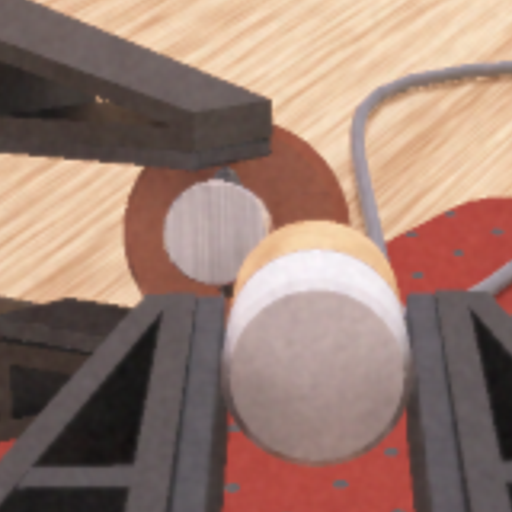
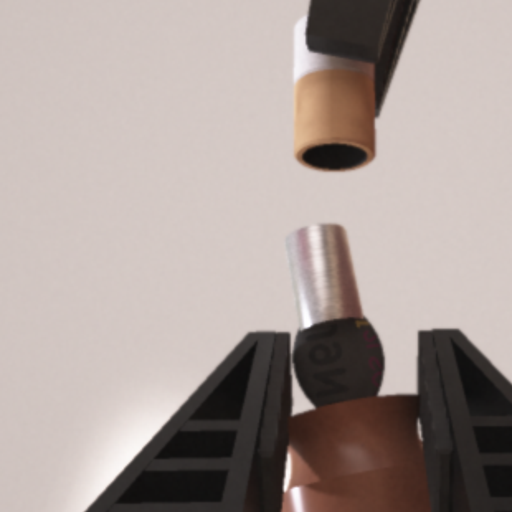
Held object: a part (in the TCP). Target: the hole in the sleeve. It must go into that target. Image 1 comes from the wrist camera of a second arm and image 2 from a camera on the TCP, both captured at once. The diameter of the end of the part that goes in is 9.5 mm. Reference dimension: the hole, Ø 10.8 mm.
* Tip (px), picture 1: (215, 233)
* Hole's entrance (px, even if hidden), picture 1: (316, 300)
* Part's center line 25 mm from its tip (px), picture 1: (230, 232)
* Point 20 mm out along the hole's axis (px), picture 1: (315, 254)
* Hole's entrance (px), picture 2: (334, 156)
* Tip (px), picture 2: (315, 234)
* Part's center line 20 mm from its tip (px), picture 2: (339, 364)
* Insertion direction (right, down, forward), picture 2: [-0.02, -0.95, 0.32]
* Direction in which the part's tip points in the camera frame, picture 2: [-0.19, -0.93, 0.31]
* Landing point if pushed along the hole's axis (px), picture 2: (315, 133)
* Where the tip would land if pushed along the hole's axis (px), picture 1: (205, 269)
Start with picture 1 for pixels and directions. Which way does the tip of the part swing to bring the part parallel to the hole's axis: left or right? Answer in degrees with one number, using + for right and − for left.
0.8
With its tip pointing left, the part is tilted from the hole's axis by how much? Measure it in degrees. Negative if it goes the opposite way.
0.8
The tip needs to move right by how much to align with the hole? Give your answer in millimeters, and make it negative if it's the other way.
9
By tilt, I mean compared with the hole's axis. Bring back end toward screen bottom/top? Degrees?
Toward screen top, 10.0°
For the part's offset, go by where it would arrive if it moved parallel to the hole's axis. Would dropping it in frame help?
Yes
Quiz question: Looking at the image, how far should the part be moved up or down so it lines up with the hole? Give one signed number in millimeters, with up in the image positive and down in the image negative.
-3 mm
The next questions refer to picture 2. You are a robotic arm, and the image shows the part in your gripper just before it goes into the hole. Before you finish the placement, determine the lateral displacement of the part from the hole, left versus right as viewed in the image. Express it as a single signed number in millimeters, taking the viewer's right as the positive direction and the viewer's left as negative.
-3 mm
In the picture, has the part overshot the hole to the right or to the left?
It has overshot to the left.
